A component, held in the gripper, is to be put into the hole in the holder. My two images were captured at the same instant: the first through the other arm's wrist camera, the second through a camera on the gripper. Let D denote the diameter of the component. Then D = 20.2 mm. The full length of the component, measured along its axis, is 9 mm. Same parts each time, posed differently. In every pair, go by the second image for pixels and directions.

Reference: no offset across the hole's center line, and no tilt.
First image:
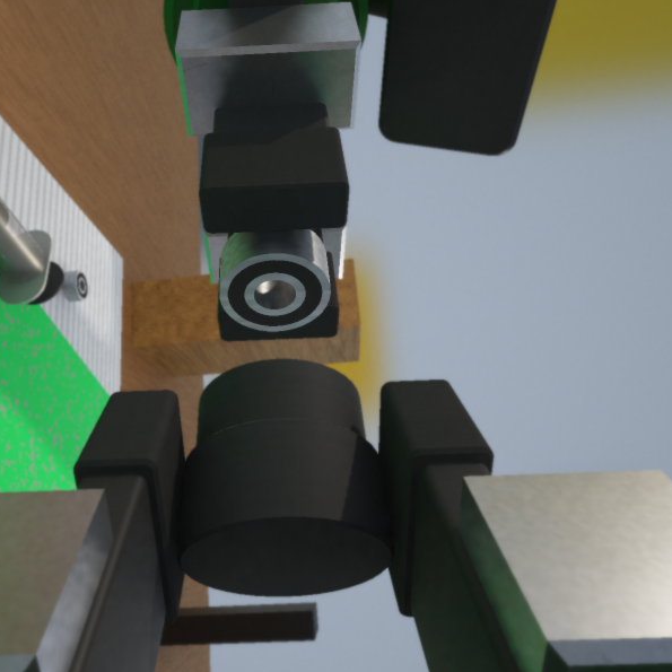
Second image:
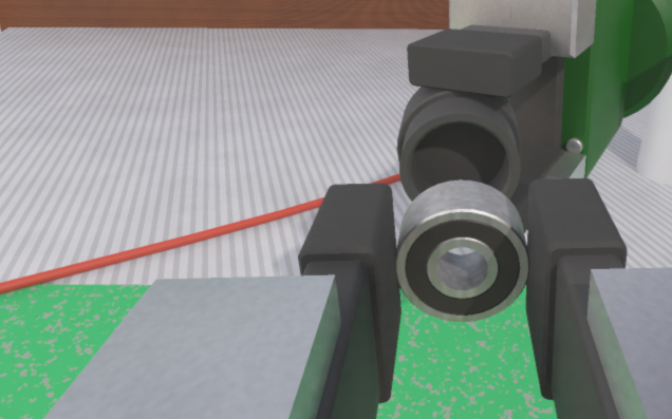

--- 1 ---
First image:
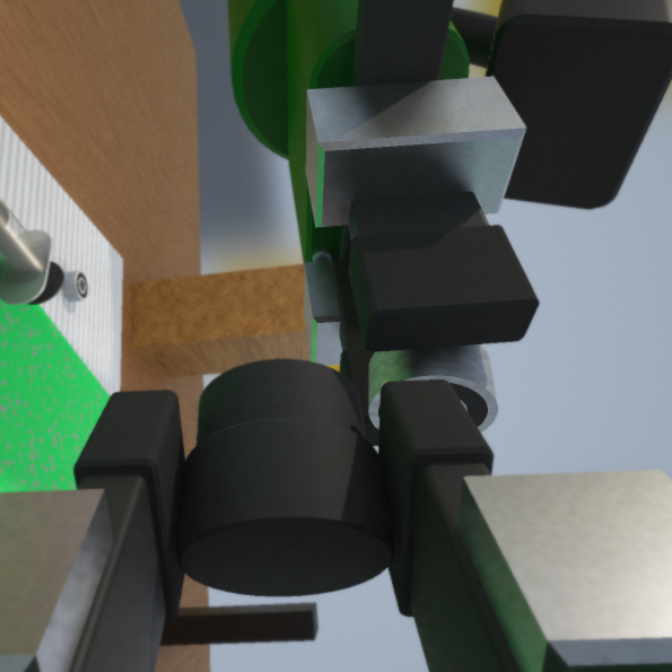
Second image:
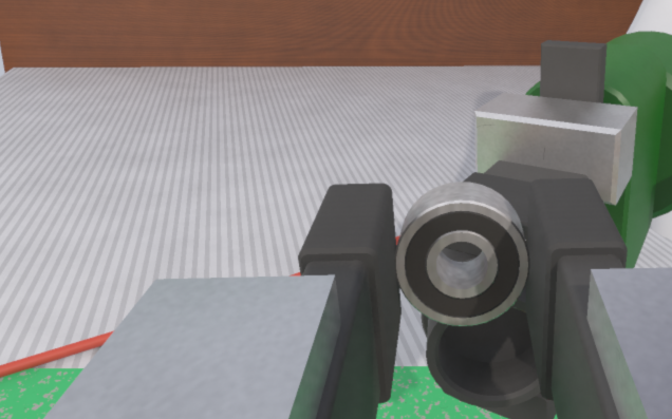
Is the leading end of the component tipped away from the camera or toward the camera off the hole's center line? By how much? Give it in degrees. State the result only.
7° away

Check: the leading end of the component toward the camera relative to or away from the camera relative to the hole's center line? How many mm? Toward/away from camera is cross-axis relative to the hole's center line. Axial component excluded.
25 mm toward

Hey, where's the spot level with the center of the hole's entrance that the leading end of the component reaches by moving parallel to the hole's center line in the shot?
(461, 235)

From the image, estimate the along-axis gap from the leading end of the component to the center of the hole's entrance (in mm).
1
